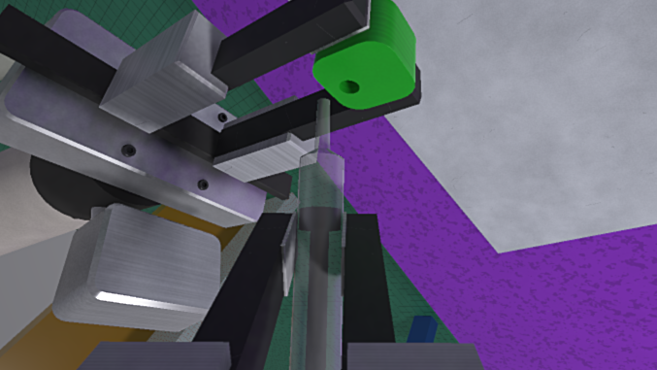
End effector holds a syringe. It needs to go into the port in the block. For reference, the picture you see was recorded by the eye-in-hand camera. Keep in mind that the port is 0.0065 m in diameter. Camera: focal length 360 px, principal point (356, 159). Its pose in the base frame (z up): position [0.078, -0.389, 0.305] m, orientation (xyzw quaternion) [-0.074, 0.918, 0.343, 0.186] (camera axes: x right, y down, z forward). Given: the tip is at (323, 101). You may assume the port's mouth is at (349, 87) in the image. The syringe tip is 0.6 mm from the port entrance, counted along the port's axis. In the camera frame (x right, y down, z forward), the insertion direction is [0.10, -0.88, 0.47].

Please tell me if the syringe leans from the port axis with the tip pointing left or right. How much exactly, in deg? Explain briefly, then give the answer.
Tip at (323, 101)
50 mm back along its center line: (318, 259)
If it were straight, that would be at (297, 253)
The difference has a component of 21.4 px right
At about 3.63 px/mm, that's 21.4 / 3.63 = 5.9 mm
Its rear end leans asin(5.9 / 50) = 7° that way, so its tip points left
=> left, 7 degrees
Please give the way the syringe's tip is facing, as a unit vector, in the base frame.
[0.33, -0.54, -0.77]
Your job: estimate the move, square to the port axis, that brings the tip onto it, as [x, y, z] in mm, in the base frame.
[-9.0, -6.6, -0.2]
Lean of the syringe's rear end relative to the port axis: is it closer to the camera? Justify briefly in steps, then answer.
If it were straight, the syringe would be seen about 54° from end-on
It's seen about 65° from end-on
Its rear end leans 65 - 54 = 11° farther from the camera, so its tip points closer to the camera
=> no
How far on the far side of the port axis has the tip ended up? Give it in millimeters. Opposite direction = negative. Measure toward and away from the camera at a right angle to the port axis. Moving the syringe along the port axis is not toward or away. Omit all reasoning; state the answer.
8.4
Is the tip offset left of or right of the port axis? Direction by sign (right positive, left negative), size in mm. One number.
-7.3
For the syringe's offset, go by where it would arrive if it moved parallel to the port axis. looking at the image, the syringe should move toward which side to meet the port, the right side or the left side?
the right side
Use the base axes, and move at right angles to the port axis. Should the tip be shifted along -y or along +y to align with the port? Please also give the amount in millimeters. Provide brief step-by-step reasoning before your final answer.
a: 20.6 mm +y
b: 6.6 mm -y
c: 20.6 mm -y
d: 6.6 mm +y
Move right ≈ 7.3 mm, along [-0.92, 0.16, -0.35]
Move farther from the camera ≈ -8.4 mm, along [0.27, 0.92, -0.29]
y: 7.3 × 0.16 + -8.4 × 0.92 = -6.6 mm
=> b
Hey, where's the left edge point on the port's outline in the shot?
(338, 85)
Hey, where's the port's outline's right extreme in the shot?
(359, 89)
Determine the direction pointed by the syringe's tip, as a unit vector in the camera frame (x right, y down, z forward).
[0.00, -0.96, 0.28]
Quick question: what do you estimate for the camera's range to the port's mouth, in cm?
11.4 cm
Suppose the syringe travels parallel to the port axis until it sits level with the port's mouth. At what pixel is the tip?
(324, 99)
